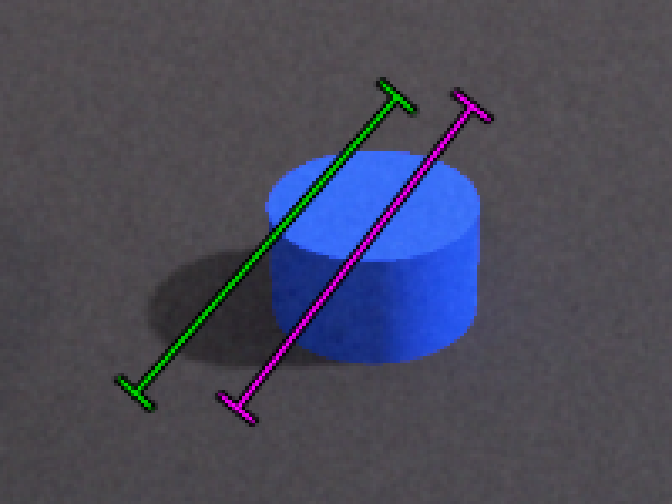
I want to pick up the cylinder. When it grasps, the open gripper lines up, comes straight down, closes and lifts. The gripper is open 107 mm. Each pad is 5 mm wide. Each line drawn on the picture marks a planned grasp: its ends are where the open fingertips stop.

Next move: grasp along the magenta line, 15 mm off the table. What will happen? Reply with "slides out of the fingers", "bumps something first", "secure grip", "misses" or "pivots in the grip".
secure grip
